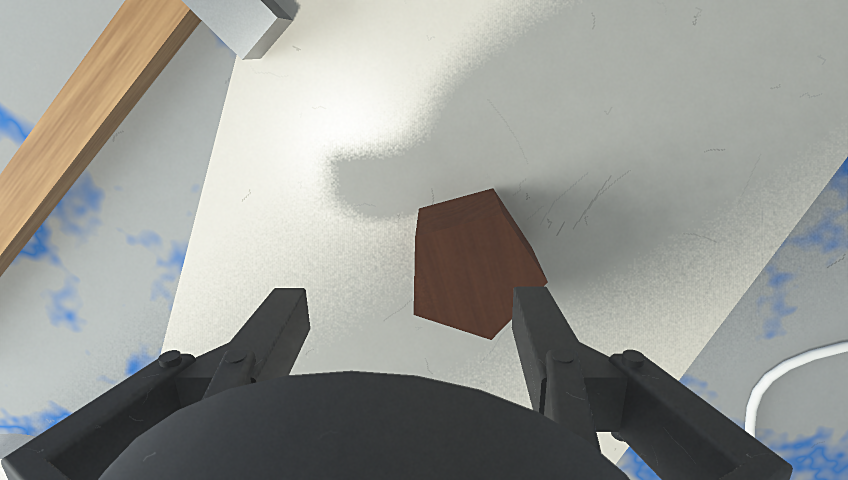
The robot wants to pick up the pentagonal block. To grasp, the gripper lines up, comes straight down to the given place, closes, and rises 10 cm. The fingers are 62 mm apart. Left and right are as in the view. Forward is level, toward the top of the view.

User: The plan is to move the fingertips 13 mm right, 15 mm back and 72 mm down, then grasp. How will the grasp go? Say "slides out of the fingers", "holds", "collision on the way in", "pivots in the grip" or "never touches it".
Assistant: collision on the way in

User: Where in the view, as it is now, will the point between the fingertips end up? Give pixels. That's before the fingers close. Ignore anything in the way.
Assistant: (448, 259)

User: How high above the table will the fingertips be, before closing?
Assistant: 6 mm

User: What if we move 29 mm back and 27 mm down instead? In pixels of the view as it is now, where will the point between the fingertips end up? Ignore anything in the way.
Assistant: (413, 340)

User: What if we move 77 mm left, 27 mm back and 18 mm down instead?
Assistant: (202, 344)
